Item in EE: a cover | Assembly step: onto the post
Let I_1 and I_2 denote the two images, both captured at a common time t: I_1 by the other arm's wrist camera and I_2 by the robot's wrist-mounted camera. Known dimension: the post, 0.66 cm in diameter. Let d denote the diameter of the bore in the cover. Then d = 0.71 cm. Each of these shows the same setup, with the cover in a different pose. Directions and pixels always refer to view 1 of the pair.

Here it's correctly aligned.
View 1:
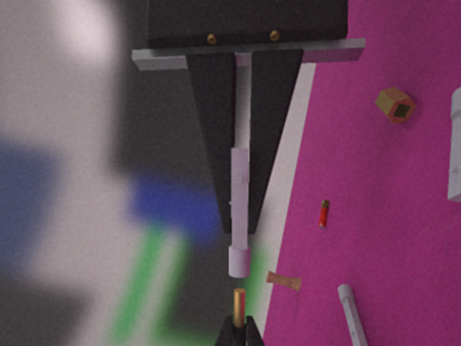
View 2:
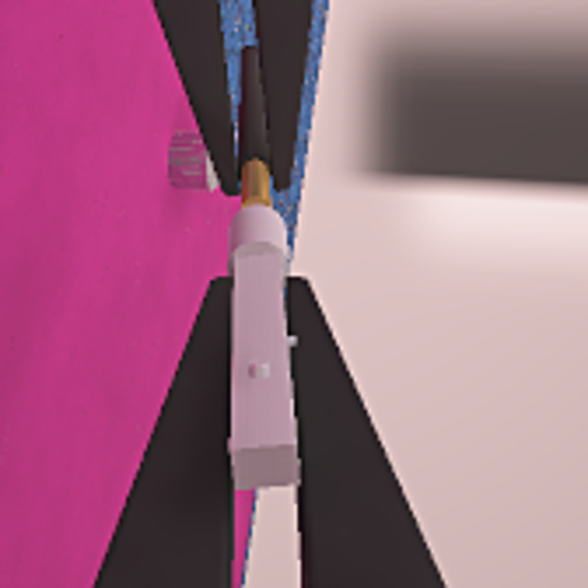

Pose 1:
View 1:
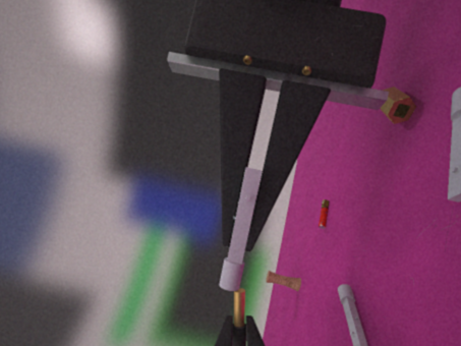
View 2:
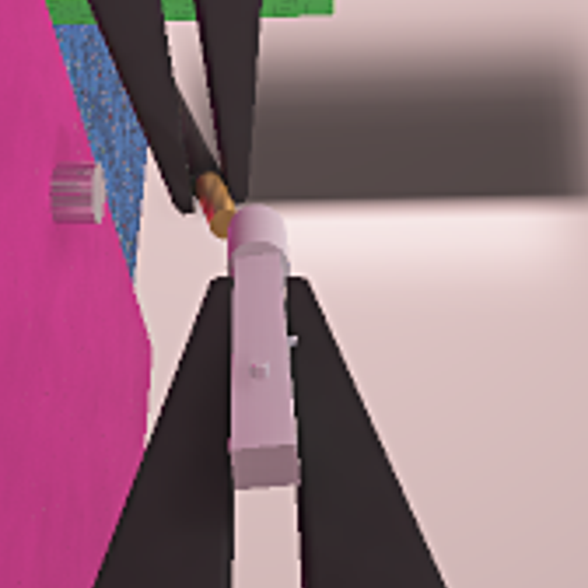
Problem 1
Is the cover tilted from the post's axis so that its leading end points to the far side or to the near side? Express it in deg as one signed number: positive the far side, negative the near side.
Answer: -1
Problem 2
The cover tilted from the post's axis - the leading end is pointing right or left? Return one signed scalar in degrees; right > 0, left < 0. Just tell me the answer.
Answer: -12
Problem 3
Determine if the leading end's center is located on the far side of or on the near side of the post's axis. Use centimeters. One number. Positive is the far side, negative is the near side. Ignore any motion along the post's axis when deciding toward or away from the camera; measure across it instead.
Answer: +0.23
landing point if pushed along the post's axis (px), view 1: [229, 288]

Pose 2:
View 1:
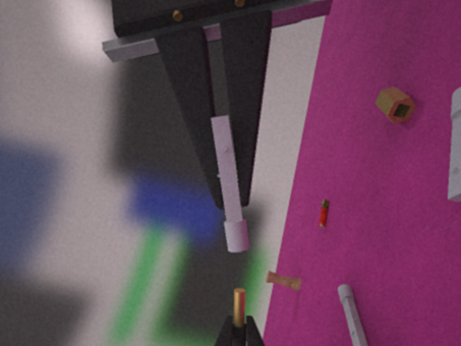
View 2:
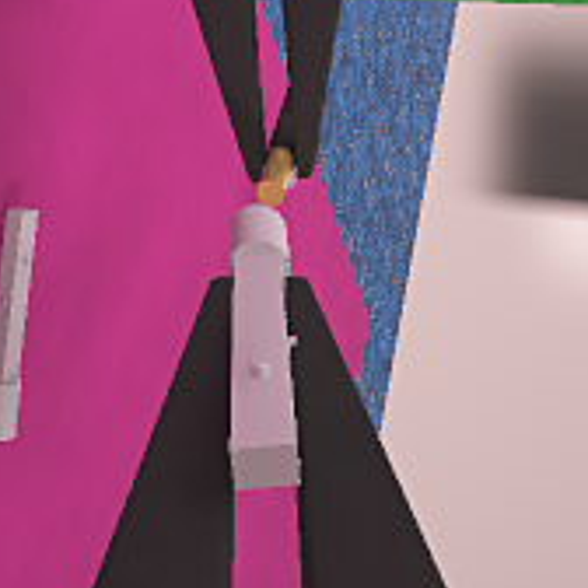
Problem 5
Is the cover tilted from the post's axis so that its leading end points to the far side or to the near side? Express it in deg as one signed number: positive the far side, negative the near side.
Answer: -1
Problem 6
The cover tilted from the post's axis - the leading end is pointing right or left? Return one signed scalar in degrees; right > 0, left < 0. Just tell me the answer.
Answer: +8
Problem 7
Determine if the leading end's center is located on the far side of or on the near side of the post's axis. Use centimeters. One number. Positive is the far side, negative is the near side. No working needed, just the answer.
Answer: -0.22
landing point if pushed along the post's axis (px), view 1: [238, 291]

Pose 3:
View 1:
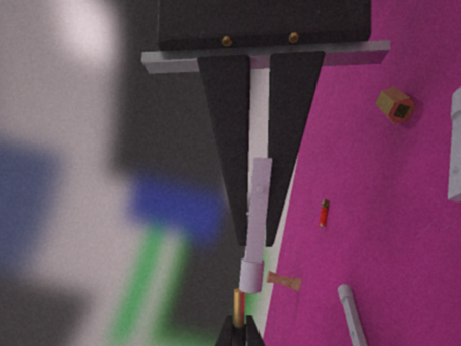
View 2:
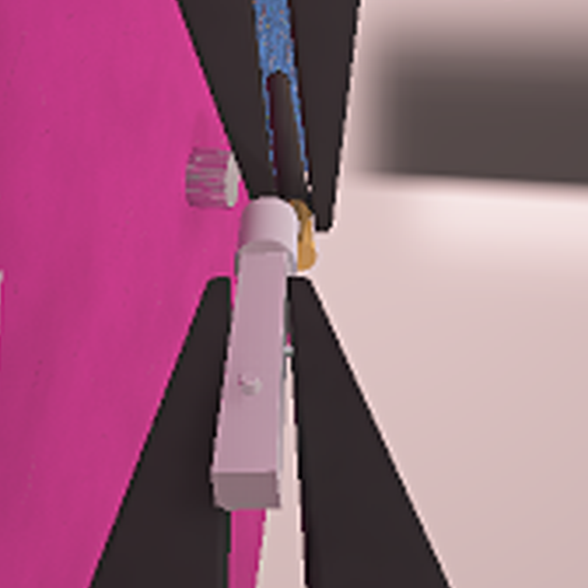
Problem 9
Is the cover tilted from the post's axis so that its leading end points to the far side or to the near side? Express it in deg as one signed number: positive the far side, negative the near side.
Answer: -5
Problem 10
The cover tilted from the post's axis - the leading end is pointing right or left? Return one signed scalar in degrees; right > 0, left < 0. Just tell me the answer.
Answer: -5
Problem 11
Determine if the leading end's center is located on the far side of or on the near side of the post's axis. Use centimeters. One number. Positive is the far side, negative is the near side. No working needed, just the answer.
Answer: -1.07
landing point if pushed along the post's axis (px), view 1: [250, 298]

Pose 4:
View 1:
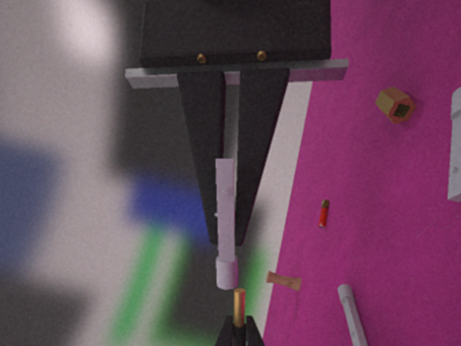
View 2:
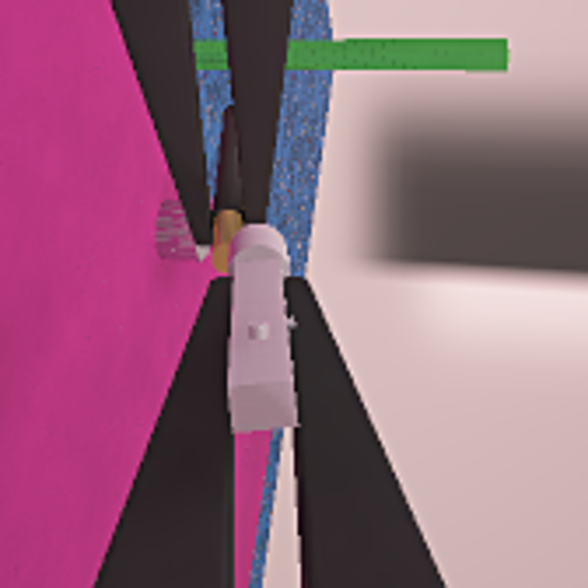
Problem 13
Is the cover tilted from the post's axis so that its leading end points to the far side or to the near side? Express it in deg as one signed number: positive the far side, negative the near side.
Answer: +5
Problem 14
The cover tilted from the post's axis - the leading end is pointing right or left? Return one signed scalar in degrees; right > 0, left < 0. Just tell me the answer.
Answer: 0
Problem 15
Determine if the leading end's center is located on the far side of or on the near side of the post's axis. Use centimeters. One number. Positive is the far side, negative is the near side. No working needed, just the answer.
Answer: -0.25
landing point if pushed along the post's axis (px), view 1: [227, 292]
